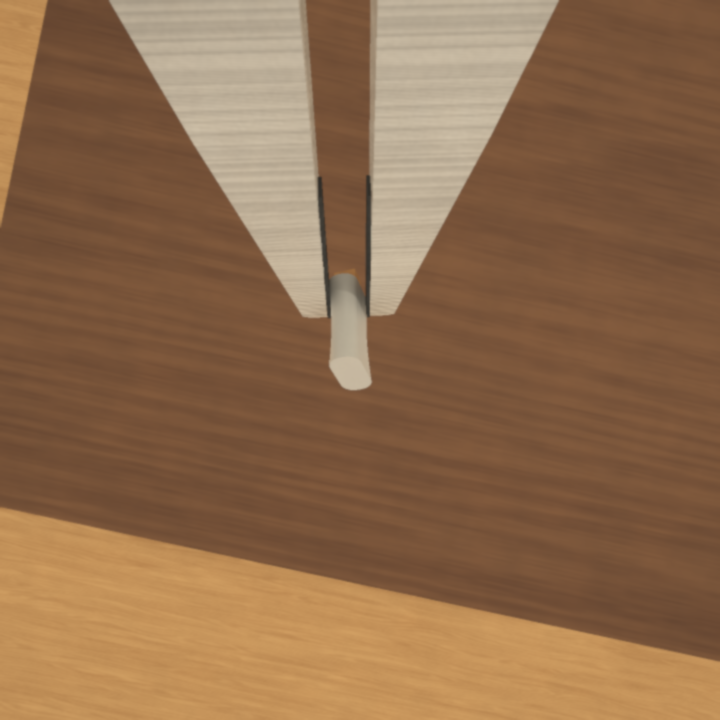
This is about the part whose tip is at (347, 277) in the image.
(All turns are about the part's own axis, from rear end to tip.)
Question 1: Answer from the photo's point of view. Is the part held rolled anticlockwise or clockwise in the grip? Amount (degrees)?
16° anticlockwise
